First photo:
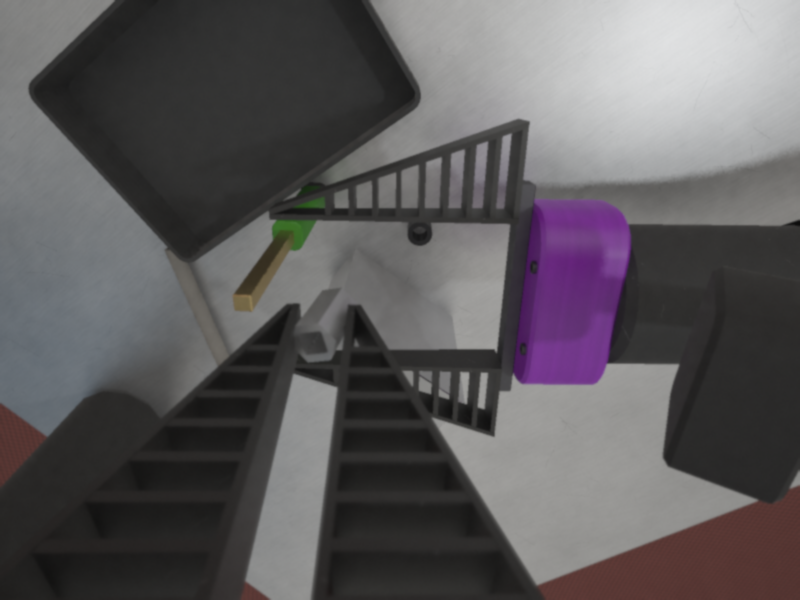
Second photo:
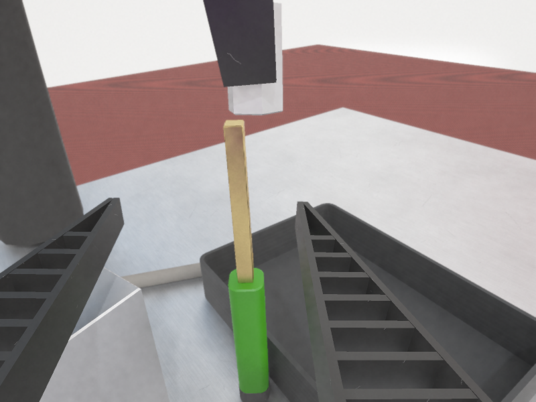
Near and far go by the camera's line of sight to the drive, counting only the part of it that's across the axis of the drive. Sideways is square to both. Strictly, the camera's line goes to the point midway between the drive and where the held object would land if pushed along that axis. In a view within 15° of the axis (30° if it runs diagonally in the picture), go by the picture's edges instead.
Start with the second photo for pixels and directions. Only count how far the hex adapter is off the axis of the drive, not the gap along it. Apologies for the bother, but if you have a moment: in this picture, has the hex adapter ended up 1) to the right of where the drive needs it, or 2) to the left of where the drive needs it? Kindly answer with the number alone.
1

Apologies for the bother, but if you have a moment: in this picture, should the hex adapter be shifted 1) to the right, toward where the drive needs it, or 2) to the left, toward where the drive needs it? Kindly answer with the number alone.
2

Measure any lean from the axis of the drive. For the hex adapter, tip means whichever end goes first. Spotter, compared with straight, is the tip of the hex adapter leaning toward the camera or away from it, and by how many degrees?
Toward the camera, 8.7°

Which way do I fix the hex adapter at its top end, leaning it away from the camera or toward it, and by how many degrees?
Toward the camera, 8.7°

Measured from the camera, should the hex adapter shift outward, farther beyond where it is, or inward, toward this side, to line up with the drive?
Outward

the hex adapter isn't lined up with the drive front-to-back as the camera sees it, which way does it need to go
back, away from the camera
